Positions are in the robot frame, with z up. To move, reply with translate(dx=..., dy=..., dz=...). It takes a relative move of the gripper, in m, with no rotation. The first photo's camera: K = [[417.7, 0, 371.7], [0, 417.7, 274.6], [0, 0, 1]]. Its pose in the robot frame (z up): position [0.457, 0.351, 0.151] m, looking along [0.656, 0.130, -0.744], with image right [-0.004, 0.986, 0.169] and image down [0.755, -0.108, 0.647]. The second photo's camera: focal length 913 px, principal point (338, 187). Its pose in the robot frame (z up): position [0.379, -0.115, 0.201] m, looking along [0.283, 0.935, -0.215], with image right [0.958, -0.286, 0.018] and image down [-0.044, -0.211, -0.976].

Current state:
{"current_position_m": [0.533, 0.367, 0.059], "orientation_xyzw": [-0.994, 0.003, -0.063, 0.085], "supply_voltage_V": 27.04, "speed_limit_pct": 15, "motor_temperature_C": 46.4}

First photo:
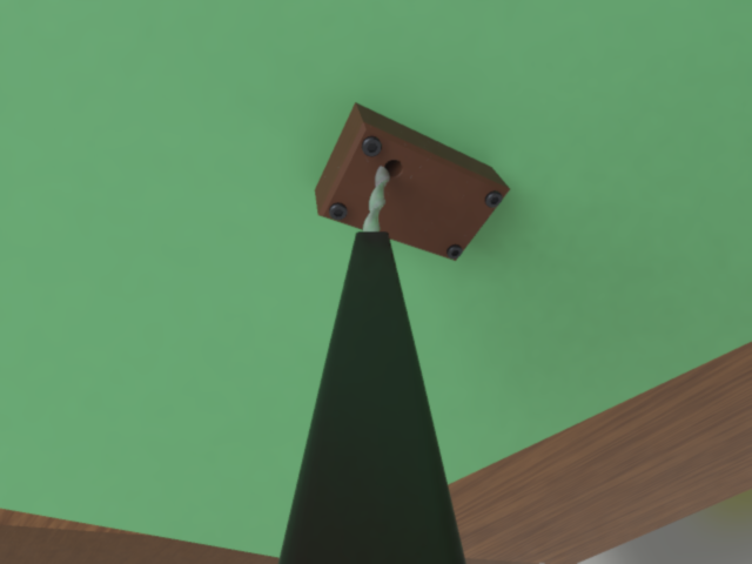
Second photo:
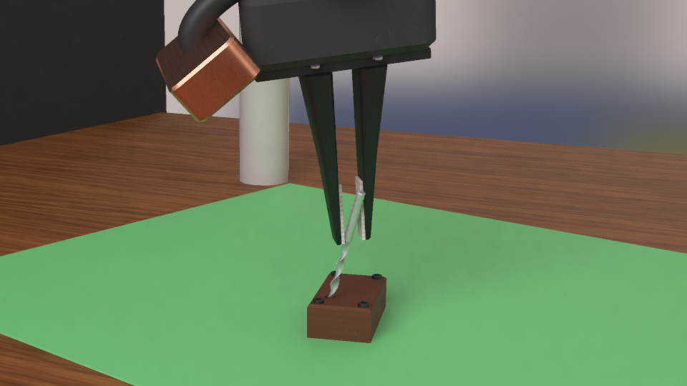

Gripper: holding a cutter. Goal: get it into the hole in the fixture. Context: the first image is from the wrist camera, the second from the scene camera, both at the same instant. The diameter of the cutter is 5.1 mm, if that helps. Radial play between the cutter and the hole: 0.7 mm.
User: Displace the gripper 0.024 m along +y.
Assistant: translate(dx=0.000, dy=0.024, dz=0.000)
